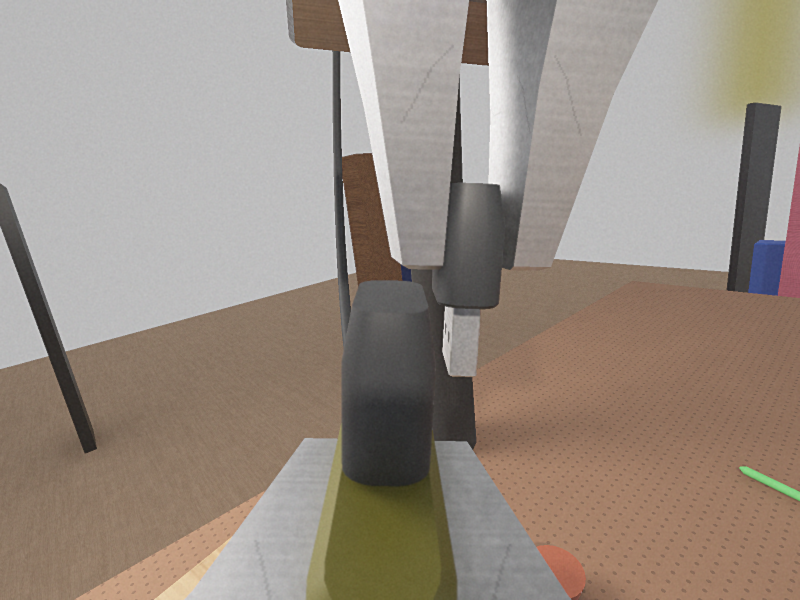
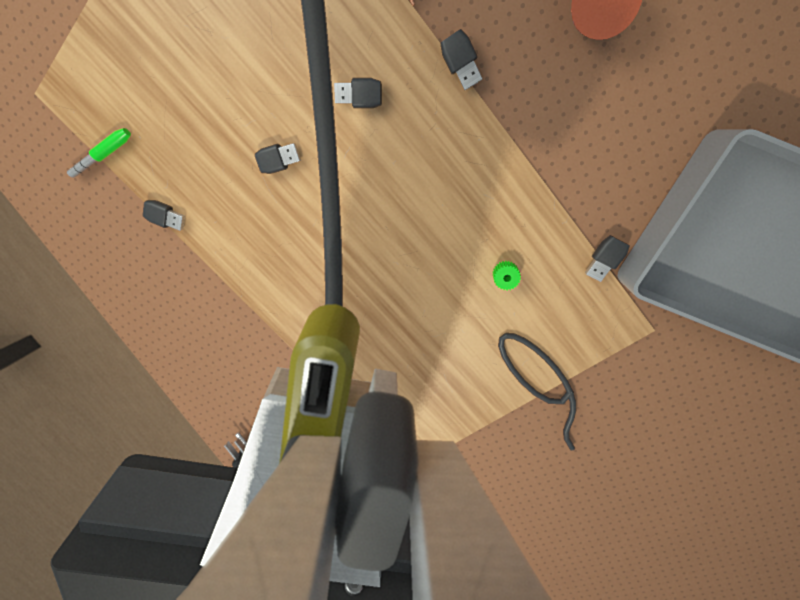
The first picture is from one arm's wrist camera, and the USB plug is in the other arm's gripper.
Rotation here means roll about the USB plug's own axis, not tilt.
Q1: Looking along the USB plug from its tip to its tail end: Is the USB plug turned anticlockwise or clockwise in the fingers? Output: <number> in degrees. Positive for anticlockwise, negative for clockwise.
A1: +9.8

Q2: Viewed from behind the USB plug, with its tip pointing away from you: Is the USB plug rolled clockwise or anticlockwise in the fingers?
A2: clockwise

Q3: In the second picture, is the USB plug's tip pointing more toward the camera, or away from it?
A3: away
